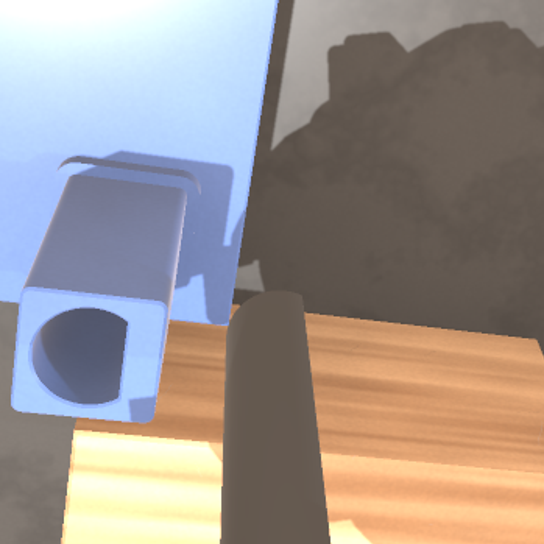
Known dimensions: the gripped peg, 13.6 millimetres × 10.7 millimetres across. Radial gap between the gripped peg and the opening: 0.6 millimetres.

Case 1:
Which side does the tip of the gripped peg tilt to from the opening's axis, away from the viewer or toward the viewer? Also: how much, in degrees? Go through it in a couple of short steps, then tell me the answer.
Tip at (277, 334)
30 mm back along its center line: (284, 448)
If it were straight, that would be at (278, 463)
The difference has a component of 15.1 px toward the viewer
At about 7.69 px/mm, that's 15.1 / 7.69 = 2.0 mm
Its tail end leans asin(2.0 / 30) = 4° that way, so its tip points away from the viewer
Answer: 4 deg away
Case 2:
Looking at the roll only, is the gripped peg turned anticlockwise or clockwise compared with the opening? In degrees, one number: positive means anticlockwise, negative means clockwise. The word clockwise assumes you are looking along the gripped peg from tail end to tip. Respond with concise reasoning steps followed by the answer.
Across its tip, its midline runs from (244, 339) to (310, 330)
Matched to the opening, that would run from (244, 331) to (310, 338)
So it's rolled about 15° anticlockwise
Answer: 15
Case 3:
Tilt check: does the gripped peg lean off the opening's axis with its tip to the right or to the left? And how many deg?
1 deg left
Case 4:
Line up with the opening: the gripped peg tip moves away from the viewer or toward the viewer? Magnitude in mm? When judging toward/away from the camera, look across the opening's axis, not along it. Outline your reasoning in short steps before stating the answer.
Tip at (277, 334), opening at (88, 358)
Gap along the axis ≈ 2.1 mm
Pushed straight in, it lands at (277, 327)
Its miss has a component of 50.2 px toward the viewer
Scale that way ≈ 6.57 px/mm
Offset = 50.2 / 6.57 = 7.6 mm
Answer: 7.6 mm away
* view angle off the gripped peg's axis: 25 deg
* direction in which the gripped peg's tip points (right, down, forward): [-0.16, -0.30, 0.94]
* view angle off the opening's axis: 30 deg
